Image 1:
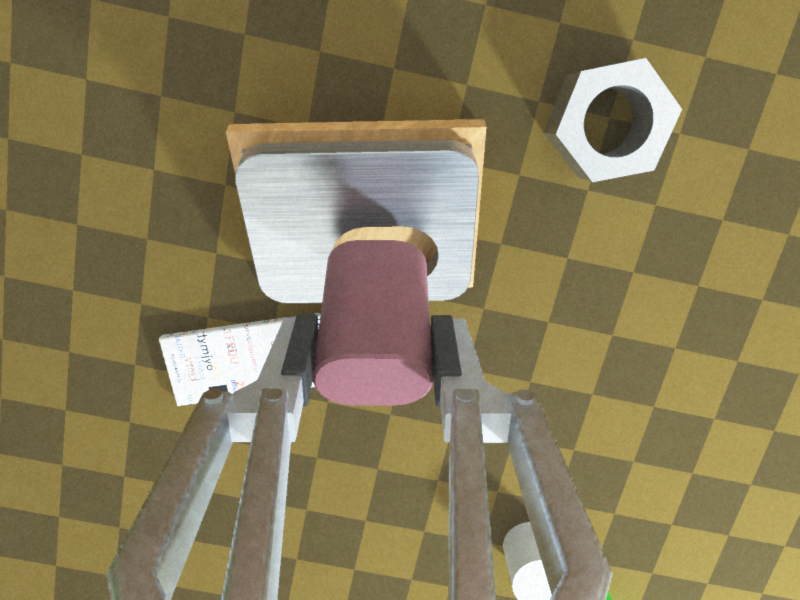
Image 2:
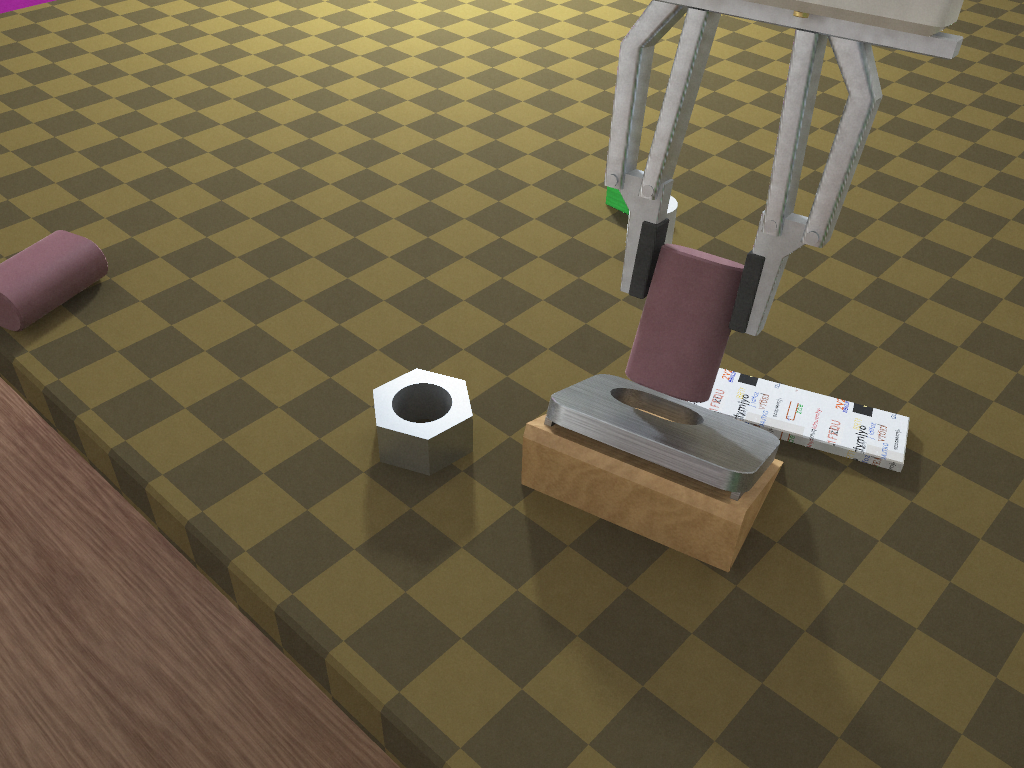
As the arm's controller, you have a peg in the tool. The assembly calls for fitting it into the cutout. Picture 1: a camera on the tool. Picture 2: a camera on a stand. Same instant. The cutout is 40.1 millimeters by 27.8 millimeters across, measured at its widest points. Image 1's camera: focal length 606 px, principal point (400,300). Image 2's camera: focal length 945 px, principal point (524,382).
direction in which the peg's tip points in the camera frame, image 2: [-0.24, 0.93, 0.28]
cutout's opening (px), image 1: (385,257)
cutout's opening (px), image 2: (656,405)
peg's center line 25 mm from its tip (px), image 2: (684,328)
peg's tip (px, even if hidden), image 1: (376,264)
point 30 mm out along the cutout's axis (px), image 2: (677,336)
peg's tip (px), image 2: (666,387)
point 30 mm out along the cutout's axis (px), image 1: (384,312)
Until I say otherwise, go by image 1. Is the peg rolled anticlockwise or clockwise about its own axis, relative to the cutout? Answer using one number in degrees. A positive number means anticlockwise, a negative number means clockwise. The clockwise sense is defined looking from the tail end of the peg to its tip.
-1.8
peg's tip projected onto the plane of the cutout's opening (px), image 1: (377,247)
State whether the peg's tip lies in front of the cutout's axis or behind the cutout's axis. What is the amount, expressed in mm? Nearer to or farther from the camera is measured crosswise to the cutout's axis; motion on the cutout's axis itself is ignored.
in front, 4.7 mm
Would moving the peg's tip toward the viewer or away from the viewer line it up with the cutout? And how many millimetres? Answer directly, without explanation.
away, 4.7 mm
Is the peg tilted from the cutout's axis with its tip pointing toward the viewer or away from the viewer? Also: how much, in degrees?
toward, 0.3°
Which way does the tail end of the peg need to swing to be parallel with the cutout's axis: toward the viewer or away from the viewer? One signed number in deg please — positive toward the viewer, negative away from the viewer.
0.3
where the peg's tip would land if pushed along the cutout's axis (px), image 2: (659,410)
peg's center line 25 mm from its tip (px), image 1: (375,312)
